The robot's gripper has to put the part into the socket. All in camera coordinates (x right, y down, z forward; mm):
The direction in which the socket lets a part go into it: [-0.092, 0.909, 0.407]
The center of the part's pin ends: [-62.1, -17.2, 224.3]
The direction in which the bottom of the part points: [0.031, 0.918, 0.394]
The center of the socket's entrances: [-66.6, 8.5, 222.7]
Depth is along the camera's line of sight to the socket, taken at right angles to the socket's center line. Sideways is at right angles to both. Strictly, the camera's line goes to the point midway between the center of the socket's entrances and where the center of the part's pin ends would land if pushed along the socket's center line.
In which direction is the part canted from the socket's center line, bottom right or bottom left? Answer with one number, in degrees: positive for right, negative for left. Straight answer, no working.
7

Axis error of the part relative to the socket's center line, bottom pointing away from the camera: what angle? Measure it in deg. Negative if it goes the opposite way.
-3

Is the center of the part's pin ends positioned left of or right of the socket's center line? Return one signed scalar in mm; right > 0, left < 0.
5

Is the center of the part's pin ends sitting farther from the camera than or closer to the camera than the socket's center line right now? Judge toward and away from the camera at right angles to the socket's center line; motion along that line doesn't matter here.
Farther
